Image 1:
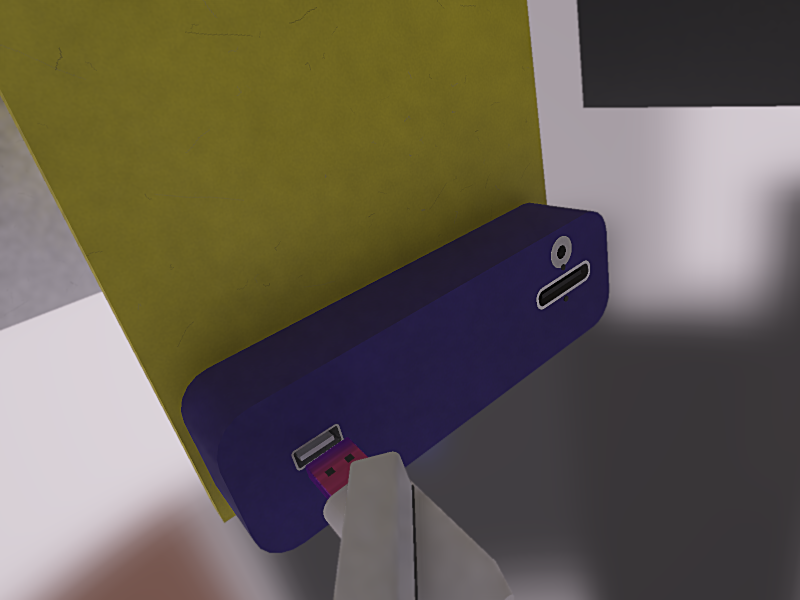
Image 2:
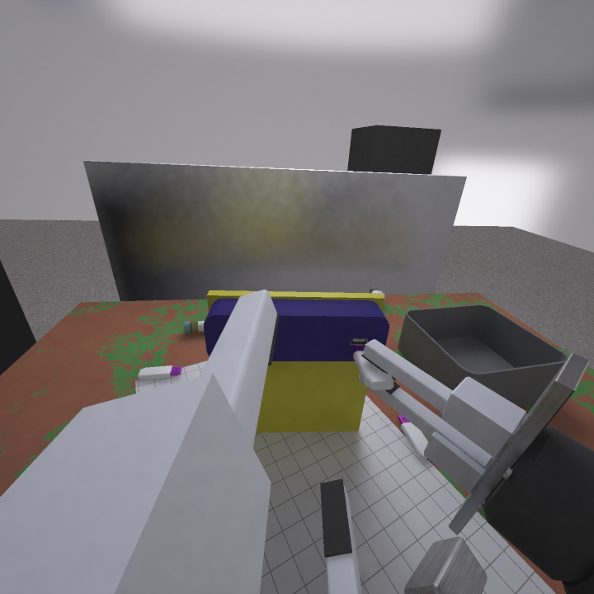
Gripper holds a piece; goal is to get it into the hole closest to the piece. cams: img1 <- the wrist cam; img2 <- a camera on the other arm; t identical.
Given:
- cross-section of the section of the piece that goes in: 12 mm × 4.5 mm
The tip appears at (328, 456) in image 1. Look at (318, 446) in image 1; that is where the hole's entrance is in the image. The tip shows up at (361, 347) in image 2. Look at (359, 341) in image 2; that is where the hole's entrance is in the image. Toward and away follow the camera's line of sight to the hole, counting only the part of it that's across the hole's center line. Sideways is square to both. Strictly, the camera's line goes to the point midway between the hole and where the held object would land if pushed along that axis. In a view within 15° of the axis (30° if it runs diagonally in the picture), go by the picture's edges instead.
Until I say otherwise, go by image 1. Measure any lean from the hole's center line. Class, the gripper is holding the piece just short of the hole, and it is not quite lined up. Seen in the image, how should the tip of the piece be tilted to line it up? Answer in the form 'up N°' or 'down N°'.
down 3.5°

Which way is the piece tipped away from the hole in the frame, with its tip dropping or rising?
rising

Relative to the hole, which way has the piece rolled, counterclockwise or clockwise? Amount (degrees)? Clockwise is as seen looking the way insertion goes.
1.5° counterclockwise

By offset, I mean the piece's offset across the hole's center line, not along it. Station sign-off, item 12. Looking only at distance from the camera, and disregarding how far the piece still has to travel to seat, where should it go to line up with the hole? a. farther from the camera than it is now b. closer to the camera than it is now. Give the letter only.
a

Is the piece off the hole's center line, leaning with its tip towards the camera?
Yes
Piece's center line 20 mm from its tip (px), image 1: (379, 512)
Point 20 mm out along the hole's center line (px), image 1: (363, 488)
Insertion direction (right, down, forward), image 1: [-0.60, -0.24, 0.76]
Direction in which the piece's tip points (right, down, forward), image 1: [-0.63, -0.39, 0.68]
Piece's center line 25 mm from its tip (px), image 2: (370, 364)
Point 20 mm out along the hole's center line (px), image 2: (365, 358)
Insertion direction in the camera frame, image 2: [-0.06, -0.45, 0.89]
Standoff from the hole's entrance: 6.1 mm
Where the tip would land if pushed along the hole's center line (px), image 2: (359, 342)
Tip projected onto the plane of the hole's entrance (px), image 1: (315, 444)
